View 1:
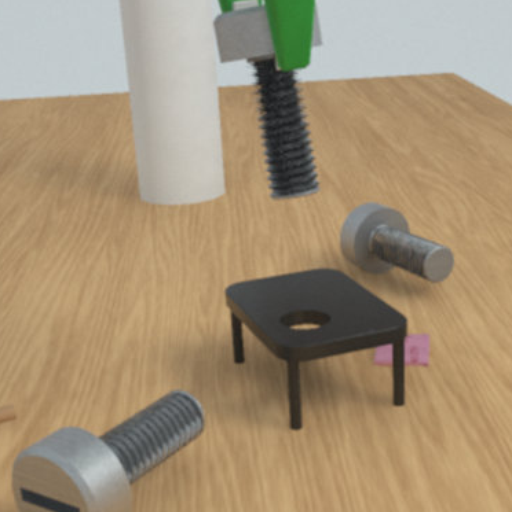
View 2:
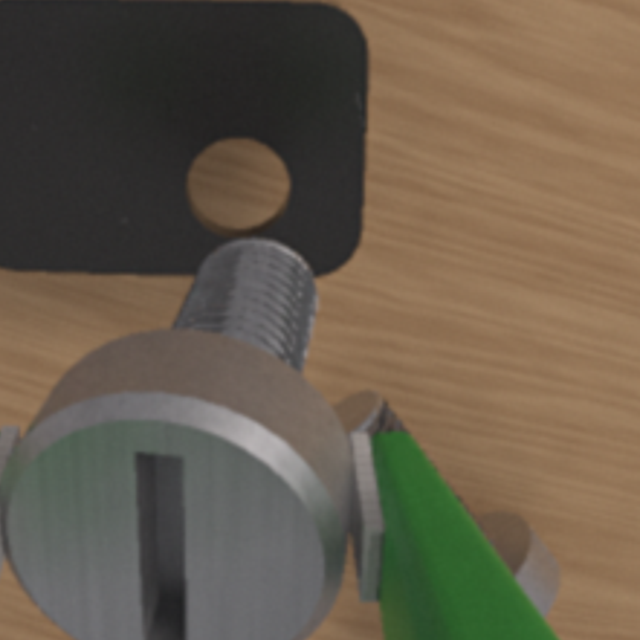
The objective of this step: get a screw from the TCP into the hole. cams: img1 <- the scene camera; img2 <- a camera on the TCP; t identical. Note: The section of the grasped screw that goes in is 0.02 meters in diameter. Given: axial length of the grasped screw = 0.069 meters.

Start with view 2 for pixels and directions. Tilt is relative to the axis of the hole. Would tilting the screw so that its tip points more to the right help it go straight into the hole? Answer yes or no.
no
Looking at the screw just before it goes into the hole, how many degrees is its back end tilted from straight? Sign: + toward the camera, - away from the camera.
-4°
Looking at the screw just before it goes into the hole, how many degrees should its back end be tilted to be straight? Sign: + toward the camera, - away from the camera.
+4°
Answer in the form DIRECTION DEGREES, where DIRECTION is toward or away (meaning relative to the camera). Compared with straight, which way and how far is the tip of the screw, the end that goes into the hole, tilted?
toward 4
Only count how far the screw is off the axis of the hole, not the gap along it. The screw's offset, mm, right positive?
3.4 mm
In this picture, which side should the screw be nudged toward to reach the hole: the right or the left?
It should be nudged toward the left.
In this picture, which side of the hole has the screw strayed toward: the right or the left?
It has strayed toward the right.
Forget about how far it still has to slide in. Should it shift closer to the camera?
Yes
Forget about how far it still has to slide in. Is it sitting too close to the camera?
No
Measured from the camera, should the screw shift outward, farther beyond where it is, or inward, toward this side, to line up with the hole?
Inward
